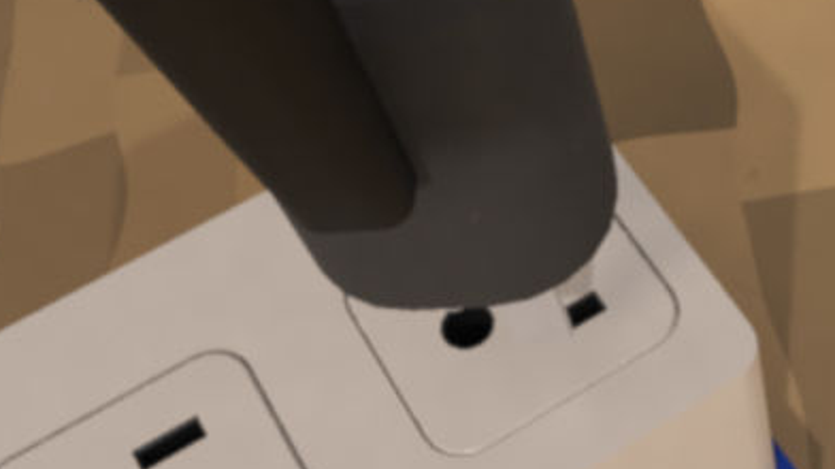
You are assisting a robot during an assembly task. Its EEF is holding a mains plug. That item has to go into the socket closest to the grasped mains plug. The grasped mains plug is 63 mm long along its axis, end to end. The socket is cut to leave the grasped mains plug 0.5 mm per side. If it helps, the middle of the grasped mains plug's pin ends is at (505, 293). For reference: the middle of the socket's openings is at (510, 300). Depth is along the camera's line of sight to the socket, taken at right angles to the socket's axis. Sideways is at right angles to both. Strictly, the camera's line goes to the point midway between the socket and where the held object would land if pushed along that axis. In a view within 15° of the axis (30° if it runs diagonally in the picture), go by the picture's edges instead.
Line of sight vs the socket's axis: 33°
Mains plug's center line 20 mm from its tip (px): (464, 198)
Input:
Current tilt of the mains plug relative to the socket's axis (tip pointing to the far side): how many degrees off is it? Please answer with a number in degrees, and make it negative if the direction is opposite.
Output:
0
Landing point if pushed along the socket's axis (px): (518, 322)
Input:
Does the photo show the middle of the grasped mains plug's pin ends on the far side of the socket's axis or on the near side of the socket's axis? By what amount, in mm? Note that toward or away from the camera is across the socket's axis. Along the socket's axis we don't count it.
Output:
3.3 mm to the near side
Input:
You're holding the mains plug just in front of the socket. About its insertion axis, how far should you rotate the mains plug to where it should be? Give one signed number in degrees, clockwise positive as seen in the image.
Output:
-32°
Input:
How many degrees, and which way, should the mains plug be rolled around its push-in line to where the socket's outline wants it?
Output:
32° counterclockwise.
